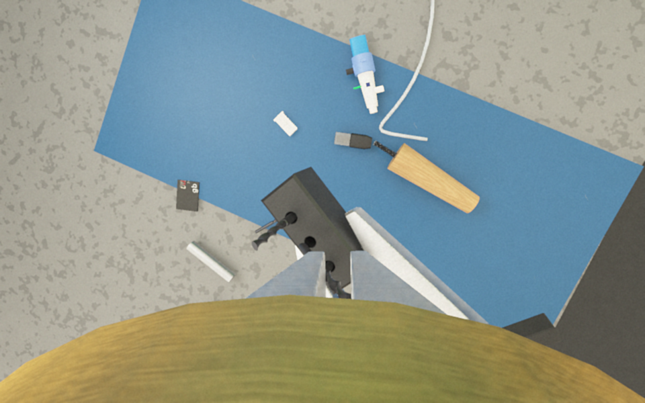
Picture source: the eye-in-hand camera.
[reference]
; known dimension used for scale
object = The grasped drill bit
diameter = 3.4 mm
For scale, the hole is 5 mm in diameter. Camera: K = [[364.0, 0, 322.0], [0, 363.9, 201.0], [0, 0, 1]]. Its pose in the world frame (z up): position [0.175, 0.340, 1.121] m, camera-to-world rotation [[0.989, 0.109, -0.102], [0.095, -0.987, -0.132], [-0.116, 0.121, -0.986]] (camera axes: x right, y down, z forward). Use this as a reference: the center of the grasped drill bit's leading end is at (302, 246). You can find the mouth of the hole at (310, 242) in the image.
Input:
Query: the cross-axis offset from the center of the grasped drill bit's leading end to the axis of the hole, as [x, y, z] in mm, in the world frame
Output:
[0.2, -1.8, -0.1]
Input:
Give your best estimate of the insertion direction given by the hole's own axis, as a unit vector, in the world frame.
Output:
[0.10, 0.08, -0.99]
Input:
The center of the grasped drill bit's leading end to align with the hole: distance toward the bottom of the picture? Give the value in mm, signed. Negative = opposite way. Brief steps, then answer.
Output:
Leading end at (302, 246), hole at (310, 242)
Gap along the axis ≈ 11.4 mm
Pushed straight in, it lands at (309, 238)
Its miss has a component of 4.2 px toward the top of the picture
Scale that way ≈ 2.35 px/mm
Offset = 4.2 / 2.35 = 1.8 mm
Final answer: 1.8
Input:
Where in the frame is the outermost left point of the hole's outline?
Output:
(304, 241)
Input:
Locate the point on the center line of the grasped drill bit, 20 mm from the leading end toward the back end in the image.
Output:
(317, 264)
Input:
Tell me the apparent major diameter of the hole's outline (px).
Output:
12
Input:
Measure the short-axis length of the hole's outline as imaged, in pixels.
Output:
11
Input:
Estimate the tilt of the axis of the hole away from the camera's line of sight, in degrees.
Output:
23
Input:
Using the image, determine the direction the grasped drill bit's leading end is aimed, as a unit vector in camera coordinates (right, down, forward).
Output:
[-0.30, -0.17, 0.94]
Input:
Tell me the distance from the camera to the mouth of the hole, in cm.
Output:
15.0 cm
